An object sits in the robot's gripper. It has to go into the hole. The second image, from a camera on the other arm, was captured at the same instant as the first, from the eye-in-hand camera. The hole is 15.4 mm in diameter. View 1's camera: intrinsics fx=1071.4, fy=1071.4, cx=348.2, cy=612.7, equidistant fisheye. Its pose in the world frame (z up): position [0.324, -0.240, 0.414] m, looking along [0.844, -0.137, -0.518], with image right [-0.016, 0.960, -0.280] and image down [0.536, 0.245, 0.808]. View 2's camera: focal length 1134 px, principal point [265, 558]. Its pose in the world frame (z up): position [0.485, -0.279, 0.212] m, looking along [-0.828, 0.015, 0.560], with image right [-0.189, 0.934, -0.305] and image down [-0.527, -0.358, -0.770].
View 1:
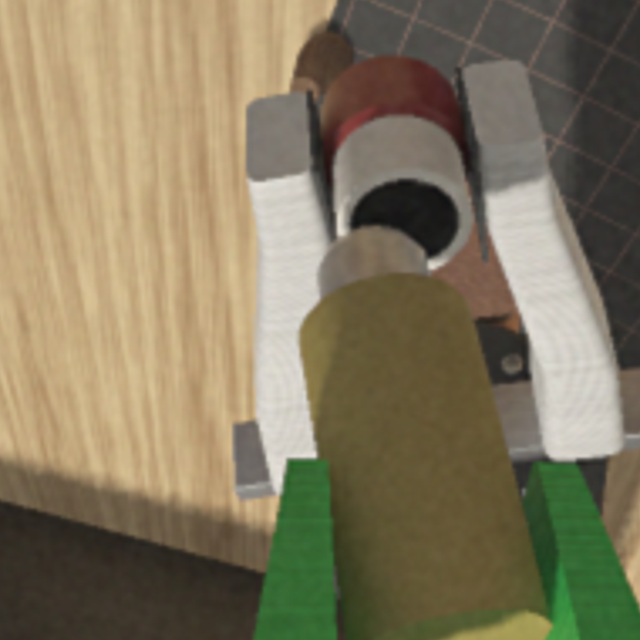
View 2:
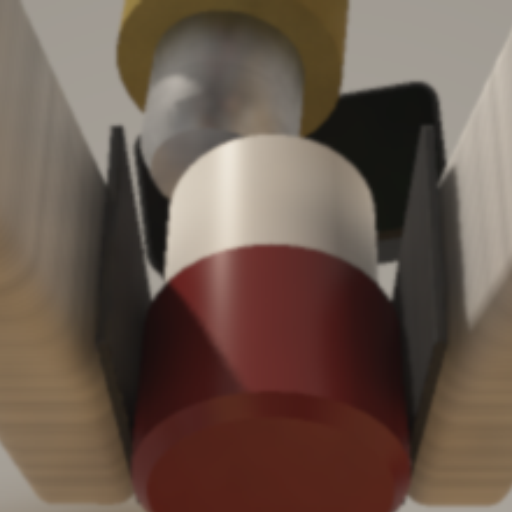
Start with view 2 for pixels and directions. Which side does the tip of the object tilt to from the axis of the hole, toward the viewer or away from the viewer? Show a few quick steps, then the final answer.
Tip at [215, 175]
20 mm back along its center line: [236, 18]
If it were straight, that would be at [221, 48]
The difference has a component of 33.4 px toward the viewer
At about 8.99 px/mm, that's 33.4 / 8.99 = 3.7 mm
Its rear end leans asin(3.7 / 20) = 11° that way, so its tip points away from the viewer
=> Away
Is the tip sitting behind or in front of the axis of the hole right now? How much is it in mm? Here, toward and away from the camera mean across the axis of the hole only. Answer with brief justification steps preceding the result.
Tip at [215, 175], hole at [271, 221]
Gap along the axis ≈ 6.0 mm
Pushed straight in, it lands at [213, 218]
Its miss has a component of 0.6 px toward the viewer
Scale that way ≈ 8.53 px/mm
Offset = 0.6 / 8.53 = 0.1 mm
=> 0.1 mm in front
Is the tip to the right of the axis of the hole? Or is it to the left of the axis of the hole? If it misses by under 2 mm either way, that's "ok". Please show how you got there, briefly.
Tip at [215, 175], hole at [271, 221]
Gap along the axis ≈ 6.0 mm
Pushed straight in, it lands at [213, 218]
Its miss has a component of 58.4 px to the left
Scale that way ≈ 10.84 px/mm
Offset = 58.4 / 10.84 = 5.4 mm
=> Left
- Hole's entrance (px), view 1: [404, 223]
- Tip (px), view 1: [368, 257]
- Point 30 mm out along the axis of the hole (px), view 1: [423, 374]
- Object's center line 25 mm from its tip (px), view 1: [401, 408]
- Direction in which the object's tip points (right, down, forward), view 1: [-0.15, -0.91, 0.38]
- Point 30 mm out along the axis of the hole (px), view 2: [272, 28]
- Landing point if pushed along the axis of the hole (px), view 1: [366, 230]
